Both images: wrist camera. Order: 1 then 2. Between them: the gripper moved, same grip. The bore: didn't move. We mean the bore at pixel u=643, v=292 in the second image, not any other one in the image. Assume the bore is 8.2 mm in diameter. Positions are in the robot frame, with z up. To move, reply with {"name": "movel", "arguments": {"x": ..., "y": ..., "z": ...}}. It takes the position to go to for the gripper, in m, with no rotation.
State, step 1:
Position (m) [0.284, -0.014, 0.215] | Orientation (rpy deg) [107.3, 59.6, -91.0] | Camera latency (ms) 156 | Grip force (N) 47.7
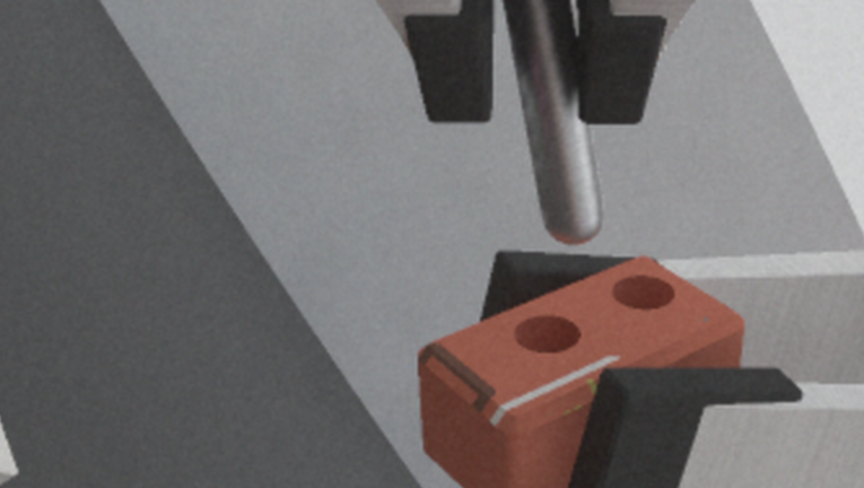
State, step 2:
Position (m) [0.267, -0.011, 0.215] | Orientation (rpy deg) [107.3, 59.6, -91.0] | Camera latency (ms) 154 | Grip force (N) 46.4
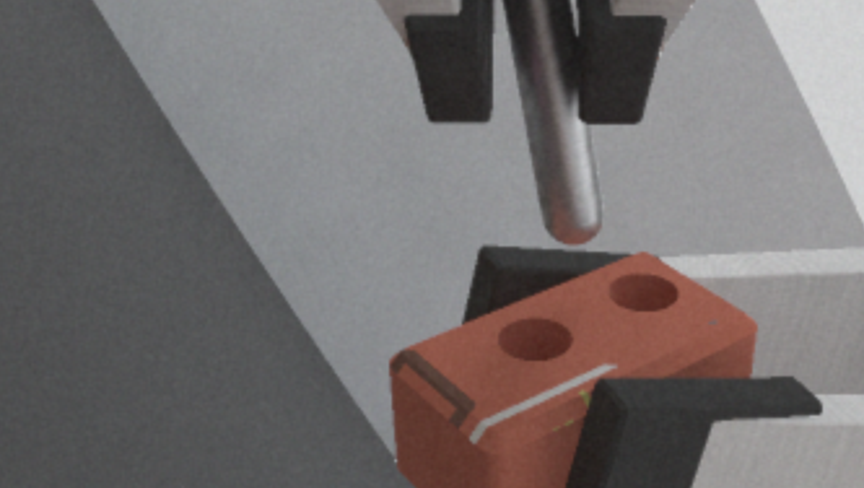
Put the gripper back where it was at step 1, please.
{"name": "movel", "arguments": {"x": 0.284, "y": -0.014, "z": 0.215}}
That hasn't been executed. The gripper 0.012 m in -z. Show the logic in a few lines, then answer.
Now at [0.267, -0.011, 0.215]
Move by [0.000, 0.000, -0.012]
x: 0.267 + 0.000 = 0.267
y: -0.011 + 0.000 = -0.011
z: 0.215 - 0.012 = 0.203
=> {"name": "movel", "arguments": {"x": 0.267, "y": -0.011, "z": 0.203}}
